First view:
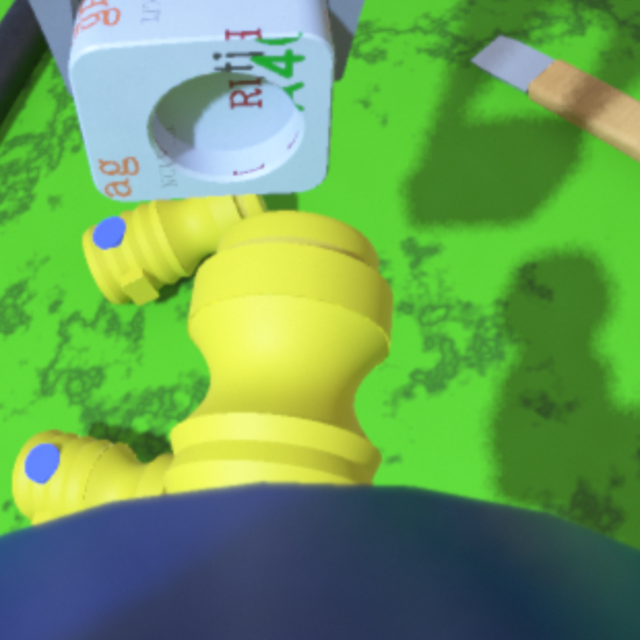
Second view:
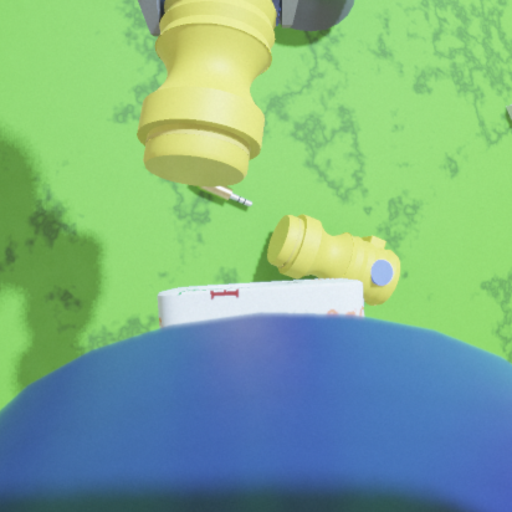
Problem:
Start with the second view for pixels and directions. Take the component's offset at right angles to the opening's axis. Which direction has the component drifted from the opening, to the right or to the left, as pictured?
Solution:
It has drifted to the left.

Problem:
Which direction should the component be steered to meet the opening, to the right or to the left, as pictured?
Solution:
It should be steered to the right.

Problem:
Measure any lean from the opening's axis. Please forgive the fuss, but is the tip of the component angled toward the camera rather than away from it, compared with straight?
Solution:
Yes

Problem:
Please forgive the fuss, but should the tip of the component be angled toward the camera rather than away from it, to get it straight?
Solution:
No

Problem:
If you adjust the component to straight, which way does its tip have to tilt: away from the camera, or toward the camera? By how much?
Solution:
Away from the camera, 7 degrees

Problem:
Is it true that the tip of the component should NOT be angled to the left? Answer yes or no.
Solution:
yes
